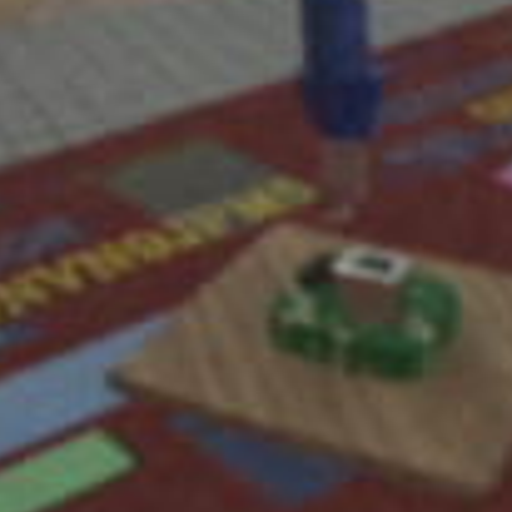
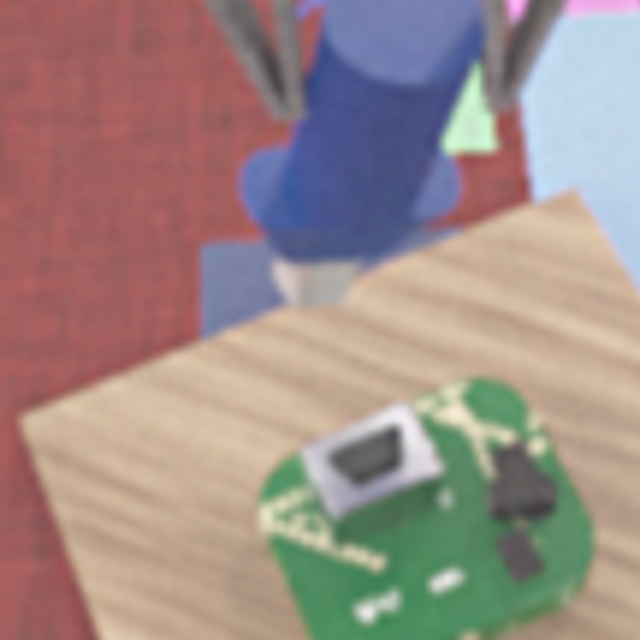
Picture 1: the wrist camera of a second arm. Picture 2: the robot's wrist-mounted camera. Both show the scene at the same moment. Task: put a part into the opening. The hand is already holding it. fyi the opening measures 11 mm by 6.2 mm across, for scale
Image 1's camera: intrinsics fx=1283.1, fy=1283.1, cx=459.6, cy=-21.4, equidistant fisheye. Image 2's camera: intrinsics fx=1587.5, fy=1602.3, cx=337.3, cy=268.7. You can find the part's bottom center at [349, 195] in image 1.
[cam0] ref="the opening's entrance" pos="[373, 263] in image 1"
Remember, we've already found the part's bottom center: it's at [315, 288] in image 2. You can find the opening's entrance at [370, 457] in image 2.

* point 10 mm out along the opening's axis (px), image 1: [373, 225]
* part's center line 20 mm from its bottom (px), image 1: [341, 104]
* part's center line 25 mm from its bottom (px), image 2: [348, 191]
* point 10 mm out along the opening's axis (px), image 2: [368, 427]
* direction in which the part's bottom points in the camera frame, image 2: [-0.15, 0.42, 0.90]
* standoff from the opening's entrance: 24 mm
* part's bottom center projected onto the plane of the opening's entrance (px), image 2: [325, 370]
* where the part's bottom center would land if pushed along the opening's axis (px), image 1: [349, 291]

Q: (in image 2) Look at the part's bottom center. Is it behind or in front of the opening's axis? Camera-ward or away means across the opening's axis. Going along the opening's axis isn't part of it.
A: behind

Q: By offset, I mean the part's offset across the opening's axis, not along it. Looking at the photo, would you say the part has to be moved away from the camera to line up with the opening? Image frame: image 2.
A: No

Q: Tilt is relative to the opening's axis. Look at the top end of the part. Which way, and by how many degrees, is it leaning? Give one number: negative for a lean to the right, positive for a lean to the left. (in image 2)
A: -11°

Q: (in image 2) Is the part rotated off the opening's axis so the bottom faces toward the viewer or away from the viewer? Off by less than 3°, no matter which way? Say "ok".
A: away
